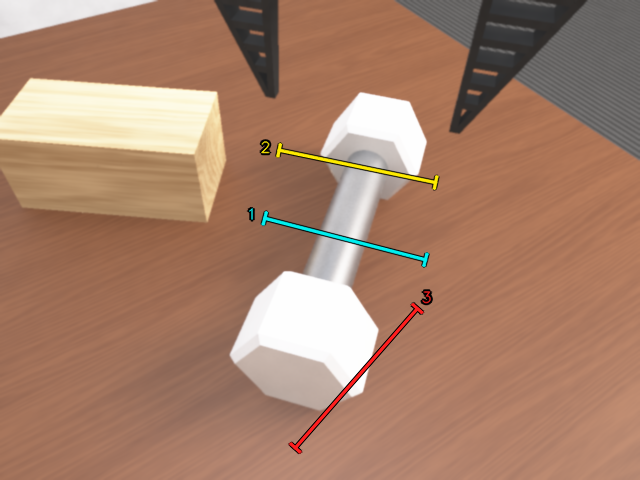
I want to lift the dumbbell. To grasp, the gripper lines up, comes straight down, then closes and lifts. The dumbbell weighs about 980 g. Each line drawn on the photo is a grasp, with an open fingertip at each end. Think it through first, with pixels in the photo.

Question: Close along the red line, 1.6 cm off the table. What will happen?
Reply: Open fingertips: (295, 447) and (417, 308)
Way in: clear.
The fingers overlap it by 2.7 cm from their tips.
They meet a corner or a slope.
That's too steep for friction to hold.
Answer: It slips out as the fingers close.
